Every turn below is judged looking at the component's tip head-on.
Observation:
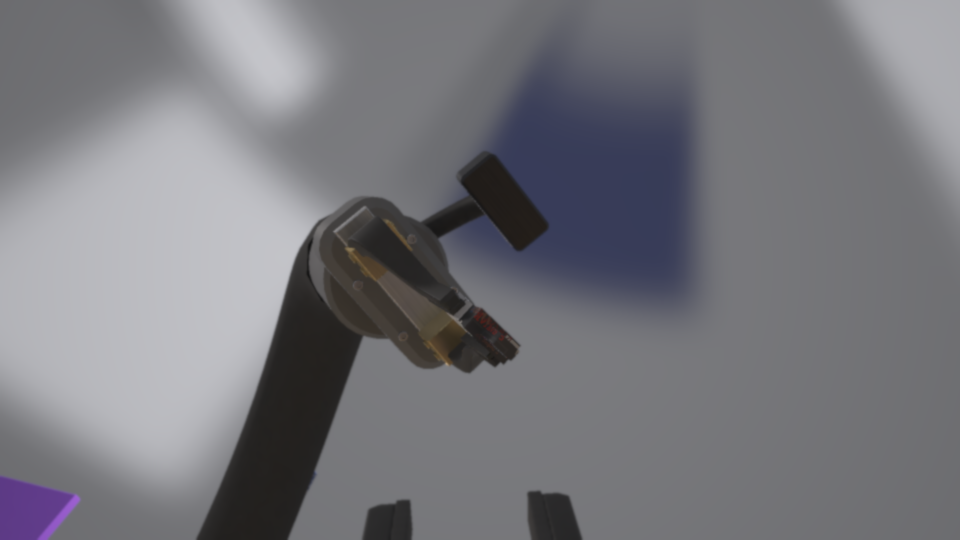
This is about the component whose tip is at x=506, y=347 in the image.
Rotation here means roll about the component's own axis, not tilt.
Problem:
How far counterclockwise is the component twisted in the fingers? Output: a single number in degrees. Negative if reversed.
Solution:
+7

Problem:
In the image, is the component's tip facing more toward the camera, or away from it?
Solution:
Toward

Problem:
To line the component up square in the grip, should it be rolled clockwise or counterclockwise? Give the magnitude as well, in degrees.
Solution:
7° clockwise
